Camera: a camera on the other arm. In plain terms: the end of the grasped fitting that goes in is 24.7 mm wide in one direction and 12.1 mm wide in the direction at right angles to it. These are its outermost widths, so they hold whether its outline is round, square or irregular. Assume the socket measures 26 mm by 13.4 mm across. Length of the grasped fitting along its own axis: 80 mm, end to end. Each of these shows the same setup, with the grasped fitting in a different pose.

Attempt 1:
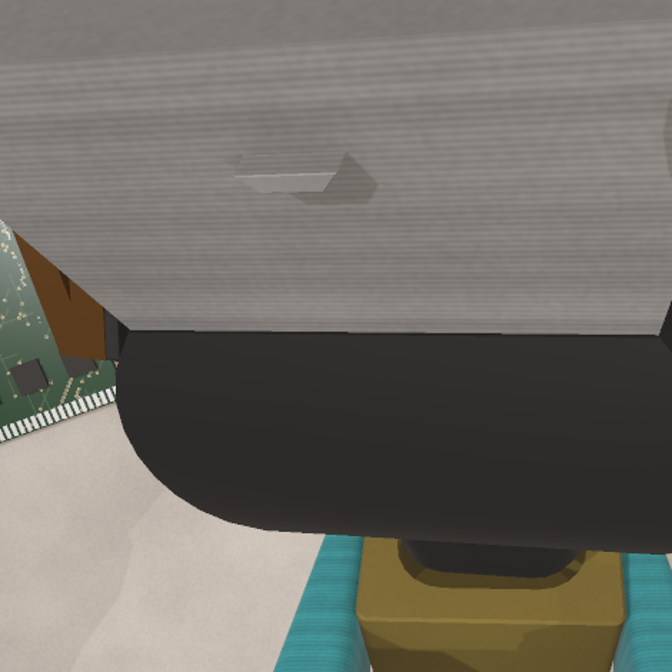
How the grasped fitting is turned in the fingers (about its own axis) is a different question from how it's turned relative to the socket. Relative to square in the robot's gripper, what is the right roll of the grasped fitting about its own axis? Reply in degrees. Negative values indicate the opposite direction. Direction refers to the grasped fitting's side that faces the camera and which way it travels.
0
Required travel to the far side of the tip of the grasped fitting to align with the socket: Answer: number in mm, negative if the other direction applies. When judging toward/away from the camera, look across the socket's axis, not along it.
0.0
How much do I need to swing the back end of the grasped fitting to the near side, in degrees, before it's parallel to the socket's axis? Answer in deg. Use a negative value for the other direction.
1
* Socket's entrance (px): (492, 544)
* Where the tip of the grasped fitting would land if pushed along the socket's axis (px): (493, 544)

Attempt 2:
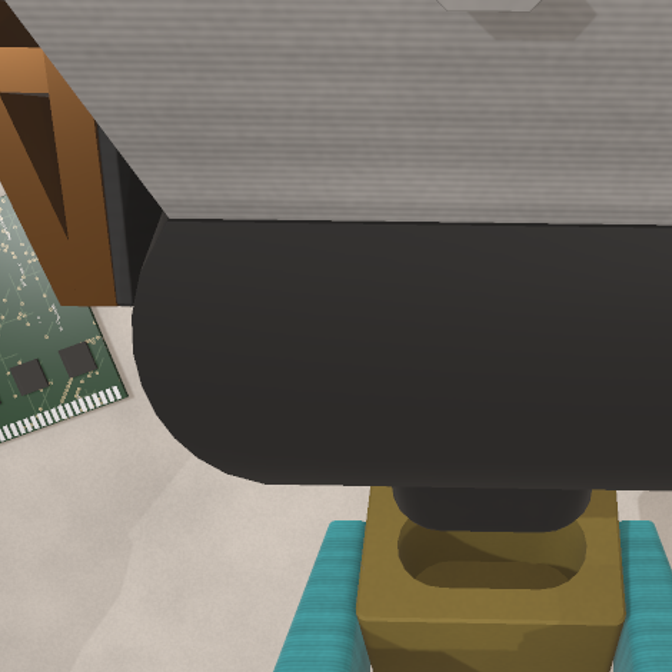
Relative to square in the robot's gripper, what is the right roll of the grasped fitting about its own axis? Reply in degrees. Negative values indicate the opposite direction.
0
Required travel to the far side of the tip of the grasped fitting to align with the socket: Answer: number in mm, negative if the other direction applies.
0.0
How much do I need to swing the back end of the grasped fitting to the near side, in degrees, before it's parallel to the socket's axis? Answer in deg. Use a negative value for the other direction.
0
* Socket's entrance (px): (492, 544)
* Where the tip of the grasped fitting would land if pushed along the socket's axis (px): (492, 544)

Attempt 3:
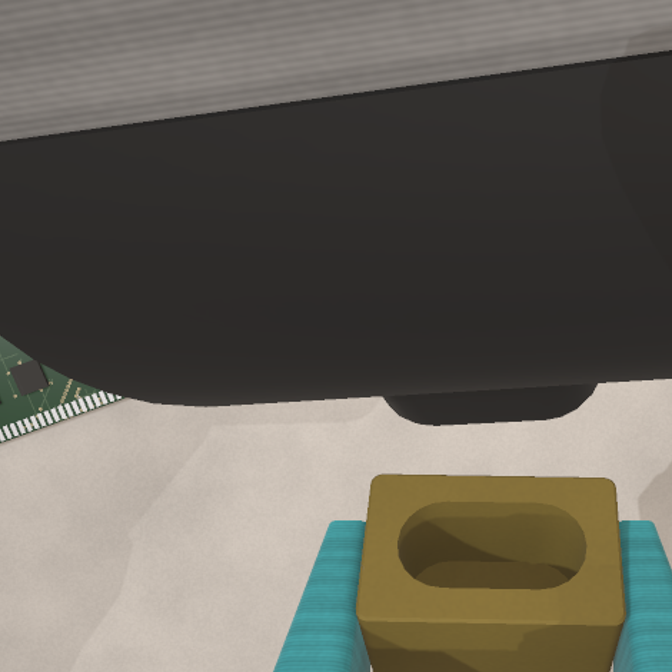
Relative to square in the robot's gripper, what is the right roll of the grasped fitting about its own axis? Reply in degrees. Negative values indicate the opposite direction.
0
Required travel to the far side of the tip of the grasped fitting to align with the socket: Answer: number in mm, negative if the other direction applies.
-3.4
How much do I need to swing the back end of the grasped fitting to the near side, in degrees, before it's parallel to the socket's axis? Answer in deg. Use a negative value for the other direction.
-12
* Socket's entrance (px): (492, 544)
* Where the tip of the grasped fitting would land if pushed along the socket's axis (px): (491, 522)

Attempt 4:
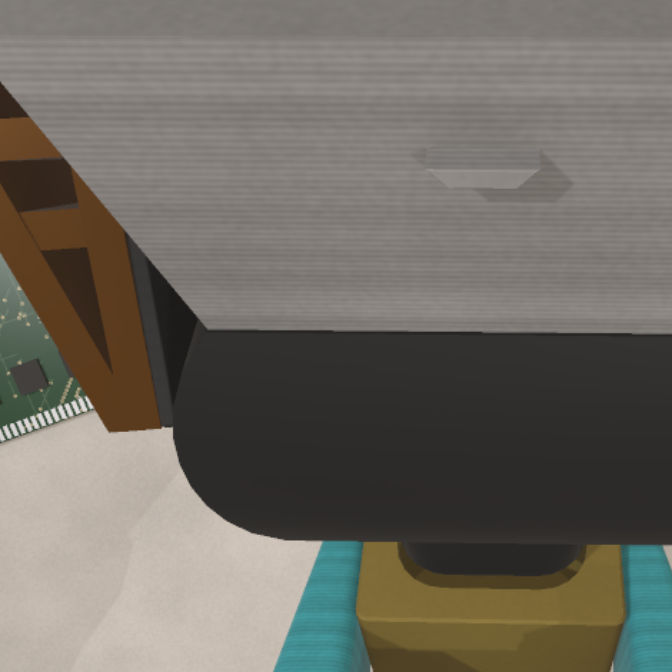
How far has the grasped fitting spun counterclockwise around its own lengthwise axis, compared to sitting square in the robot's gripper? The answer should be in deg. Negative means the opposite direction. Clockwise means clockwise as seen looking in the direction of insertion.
-7
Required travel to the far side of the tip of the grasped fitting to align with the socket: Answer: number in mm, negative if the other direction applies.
0.0
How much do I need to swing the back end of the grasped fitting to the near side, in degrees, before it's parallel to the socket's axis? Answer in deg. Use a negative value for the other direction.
0
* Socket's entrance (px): (492, 544)
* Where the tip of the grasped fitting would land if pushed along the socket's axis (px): (492, 543)

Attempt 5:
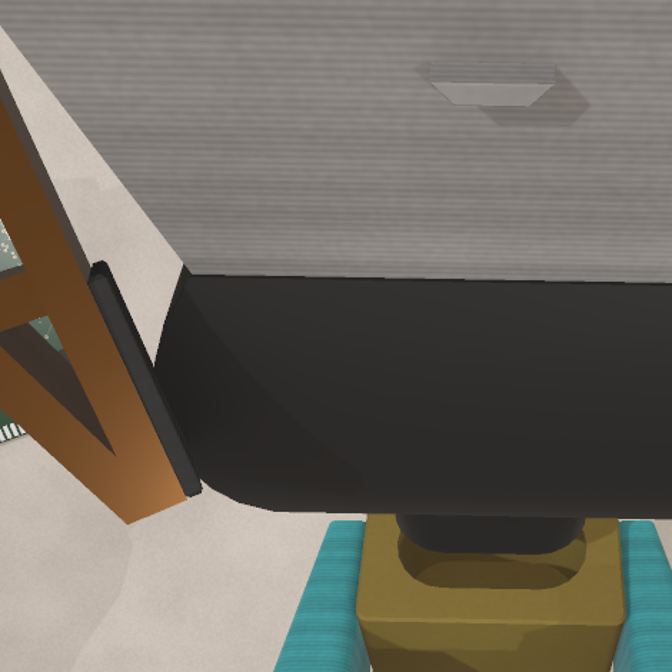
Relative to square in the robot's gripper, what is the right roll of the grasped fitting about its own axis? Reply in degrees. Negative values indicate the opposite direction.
-30
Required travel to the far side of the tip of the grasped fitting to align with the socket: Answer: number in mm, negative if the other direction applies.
-0.1
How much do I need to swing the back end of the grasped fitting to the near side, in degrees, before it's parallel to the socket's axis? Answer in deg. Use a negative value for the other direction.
0
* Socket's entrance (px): (492, 544)
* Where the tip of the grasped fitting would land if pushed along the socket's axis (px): (490, 543)
